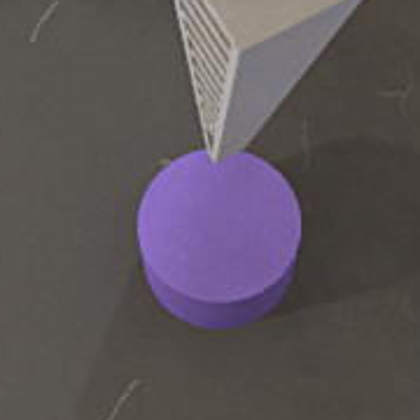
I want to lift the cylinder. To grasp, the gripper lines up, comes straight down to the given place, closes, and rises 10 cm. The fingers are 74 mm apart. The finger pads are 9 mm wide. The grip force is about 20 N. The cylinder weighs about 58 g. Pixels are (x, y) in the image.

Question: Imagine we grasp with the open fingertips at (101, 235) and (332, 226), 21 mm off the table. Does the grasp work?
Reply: Yes
